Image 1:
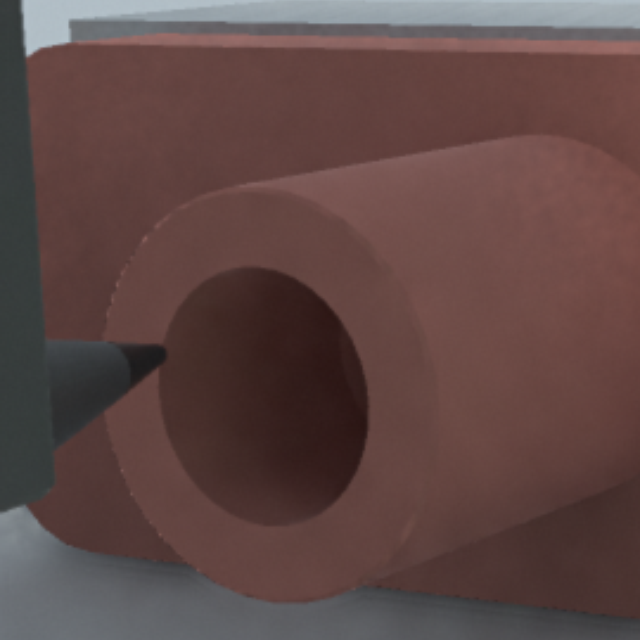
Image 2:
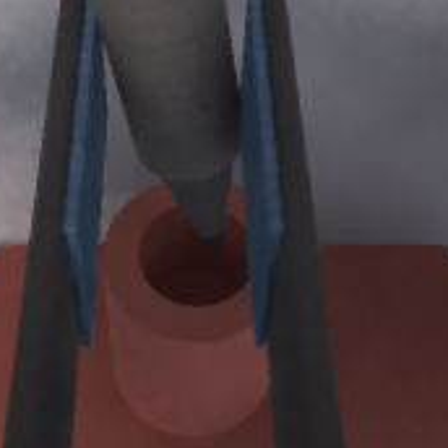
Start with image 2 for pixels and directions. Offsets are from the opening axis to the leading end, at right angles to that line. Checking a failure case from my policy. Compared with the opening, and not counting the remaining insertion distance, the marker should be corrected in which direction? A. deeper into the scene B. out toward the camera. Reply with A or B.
A

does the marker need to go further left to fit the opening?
yes

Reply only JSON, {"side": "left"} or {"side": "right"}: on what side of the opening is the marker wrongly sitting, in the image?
{"side": "right"}

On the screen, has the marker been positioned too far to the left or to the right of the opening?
It has been positioned too far to the right.

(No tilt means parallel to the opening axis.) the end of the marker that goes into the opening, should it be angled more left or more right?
left

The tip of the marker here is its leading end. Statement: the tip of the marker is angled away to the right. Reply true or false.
true
